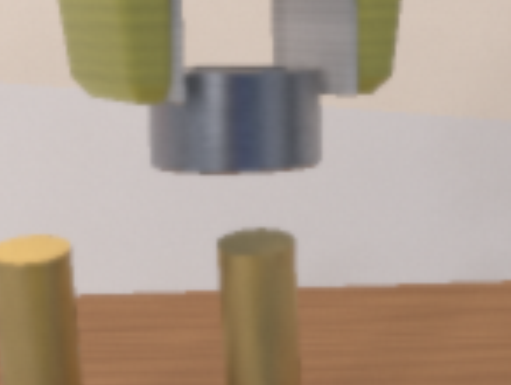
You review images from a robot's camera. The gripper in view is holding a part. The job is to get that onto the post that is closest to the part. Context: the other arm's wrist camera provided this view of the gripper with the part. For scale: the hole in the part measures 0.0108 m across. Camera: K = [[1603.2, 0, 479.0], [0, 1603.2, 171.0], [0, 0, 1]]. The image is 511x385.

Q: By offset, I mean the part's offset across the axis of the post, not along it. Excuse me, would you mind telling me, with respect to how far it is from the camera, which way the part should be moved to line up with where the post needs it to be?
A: Nearer the camera

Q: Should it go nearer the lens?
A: Yes

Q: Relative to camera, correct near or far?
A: Near

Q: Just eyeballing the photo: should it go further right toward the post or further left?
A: It should go further right.

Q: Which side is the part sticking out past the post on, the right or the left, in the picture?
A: left

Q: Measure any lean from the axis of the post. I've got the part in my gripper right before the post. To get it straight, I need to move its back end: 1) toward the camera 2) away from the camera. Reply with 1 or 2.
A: 1

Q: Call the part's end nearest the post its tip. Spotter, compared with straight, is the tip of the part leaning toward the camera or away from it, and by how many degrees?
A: Toward the camera, 12°
